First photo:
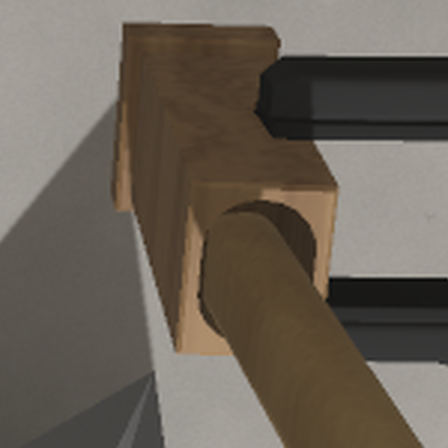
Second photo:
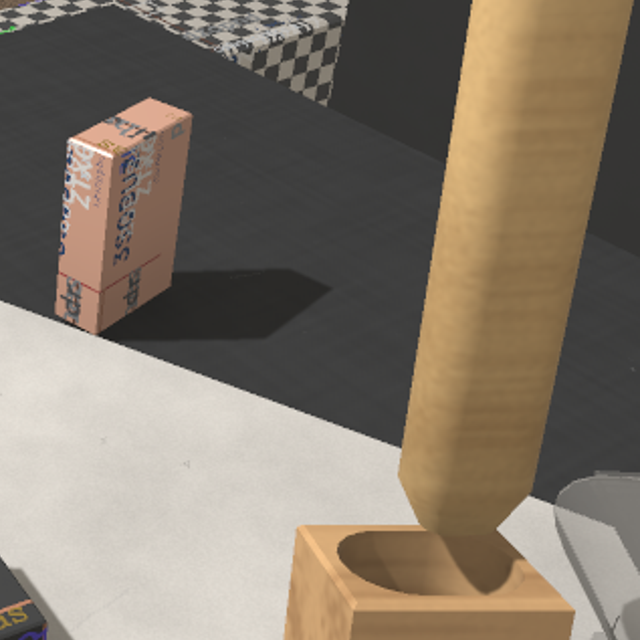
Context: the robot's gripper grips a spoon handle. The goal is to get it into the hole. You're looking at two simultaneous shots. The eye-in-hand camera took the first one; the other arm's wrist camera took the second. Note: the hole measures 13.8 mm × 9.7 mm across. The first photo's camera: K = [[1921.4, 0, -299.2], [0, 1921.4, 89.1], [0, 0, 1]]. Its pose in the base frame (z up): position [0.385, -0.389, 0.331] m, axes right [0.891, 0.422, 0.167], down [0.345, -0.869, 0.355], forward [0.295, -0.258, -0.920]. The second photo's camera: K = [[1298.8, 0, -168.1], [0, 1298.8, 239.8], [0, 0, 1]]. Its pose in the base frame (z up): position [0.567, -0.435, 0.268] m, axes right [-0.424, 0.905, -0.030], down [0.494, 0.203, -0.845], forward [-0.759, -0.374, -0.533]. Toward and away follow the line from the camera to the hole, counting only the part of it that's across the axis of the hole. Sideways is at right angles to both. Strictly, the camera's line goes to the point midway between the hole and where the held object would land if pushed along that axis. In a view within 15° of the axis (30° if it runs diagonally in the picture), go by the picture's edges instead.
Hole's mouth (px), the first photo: (256, 273)
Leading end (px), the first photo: (227, 245)
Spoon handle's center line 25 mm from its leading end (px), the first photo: (319, 396)
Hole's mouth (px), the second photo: (428, 561)
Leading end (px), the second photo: (456, 522)
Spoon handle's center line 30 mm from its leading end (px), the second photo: (520, 172)
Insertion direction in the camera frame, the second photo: [0.00, 0.96, 0.29]
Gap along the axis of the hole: 1.8 mm
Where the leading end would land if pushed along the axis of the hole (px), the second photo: (453, 541)
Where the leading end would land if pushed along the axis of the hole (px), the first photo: (224, 236)
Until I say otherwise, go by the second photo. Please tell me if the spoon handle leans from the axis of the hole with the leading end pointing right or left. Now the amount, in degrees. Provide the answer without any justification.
Left, 1.0°
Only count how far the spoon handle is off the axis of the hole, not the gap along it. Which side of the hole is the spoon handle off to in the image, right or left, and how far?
Right, 1.5 mm
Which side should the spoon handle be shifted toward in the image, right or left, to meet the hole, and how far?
Left, 1.5 mm
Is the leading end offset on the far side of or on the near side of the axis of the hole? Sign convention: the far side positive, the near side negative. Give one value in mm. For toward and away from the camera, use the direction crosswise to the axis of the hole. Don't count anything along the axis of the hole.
4.2
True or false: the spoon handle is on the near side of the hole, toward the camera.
False
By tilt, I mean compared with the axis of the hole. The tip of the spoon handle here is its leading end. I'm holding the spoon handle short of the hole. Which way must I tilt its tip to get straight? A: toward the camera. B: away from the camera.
A
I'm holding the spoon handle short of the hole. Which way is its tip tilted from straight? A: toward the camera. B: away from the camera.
B
